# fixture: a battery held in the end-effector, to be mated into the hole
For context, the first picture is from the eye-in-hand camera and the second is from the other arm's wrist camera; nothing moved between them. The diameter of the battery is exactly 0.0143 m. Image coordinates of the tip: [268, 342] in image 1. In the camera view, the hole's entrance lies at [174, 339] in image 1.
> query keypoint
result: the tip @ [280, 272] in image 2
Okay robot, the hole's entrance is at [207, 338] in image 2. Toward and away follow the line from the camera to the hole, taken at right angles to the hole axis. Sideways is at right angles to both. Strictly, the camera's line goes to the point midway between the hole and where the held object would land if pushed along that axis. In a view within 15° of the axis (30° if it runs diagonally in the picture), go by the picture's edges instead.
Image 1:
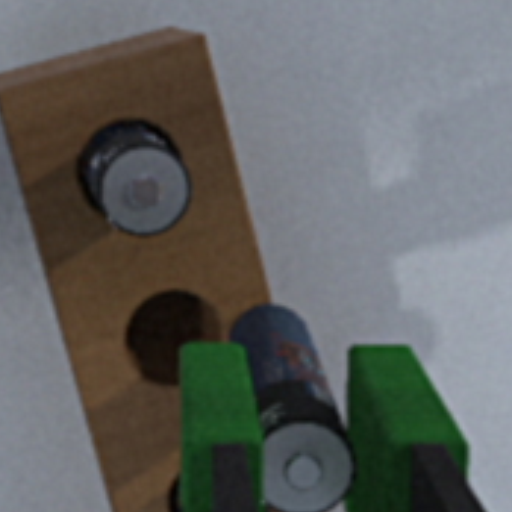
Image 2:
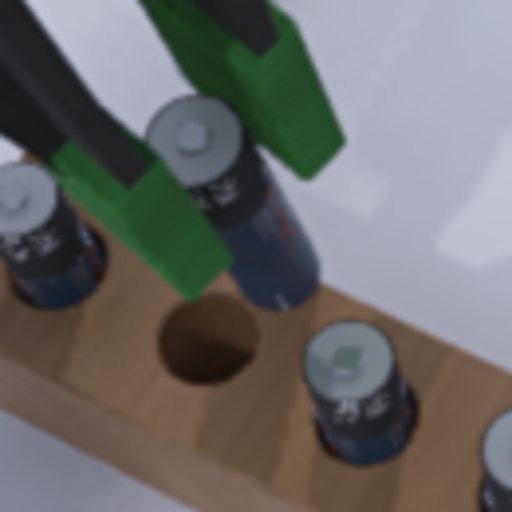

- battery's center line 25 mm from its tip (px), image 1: [283, 397]
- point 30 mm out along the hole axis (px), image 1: [204, 395]
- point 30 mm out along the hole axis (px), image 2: [162, 248]
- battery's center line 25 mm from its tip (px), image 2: [241, 213]
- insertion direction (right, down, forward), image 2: [0.02, 0.38, 0.92]
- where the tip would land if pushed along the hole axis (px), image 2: [281, 276]
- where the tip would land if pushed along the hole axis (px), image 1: [267, 340]

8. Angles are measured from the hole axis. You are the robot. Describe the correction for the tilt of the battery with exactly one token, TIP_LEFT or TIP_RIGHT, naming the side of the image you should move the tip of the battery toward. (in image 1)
TIP_LEFT

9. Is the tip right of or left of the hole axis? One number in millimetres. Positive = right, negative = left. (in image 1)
16

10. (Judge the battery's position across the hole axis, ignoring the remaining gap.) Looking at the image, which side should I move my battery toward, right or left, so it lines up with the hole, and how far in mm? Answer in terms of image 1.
Left, 16 mm

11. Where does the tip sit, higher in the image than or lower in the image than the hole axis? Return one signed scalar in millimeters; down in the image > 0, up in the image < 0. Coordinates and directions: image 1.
1

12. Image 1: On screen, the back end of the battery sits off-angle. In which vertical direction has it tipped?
Down

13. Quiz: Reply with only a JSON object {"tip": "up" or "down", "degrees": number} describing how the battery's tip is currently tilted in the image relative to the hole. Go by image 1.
{"tip": "up", "degrees": 3.2}

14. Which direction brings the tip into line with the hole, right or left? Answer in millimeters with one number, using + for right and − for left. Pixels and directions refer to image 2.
-15

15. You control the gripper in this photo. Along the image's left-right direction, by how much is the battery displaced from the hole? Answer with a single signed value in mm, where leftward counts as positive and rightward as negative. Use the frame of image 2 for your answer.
-15 mm
